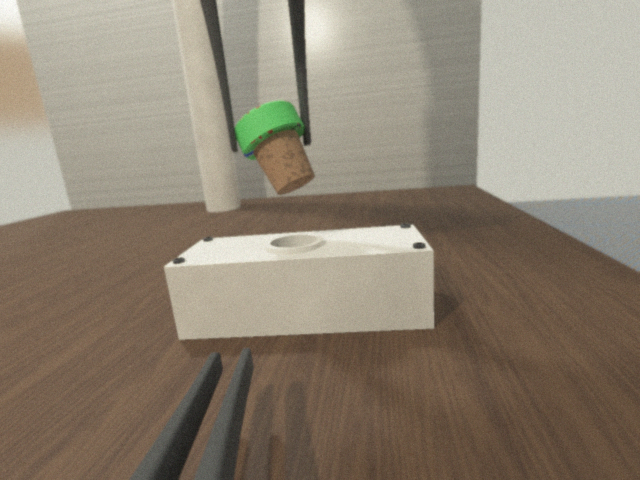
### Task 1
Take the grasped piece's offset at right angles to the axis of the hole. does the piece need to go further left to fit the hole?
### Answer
yes
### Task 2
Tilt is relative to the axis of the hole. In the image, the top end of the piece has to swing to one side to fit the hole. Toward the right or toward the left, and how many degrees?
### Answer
Toward the right, 20°
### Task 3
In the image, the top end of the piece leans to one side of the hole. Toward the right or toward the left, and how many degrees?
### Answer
Toward the left, 20°
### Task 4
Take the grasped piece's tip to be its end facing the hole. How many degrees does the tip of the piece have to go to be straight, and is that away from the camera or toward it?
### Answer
20°, away from the camera
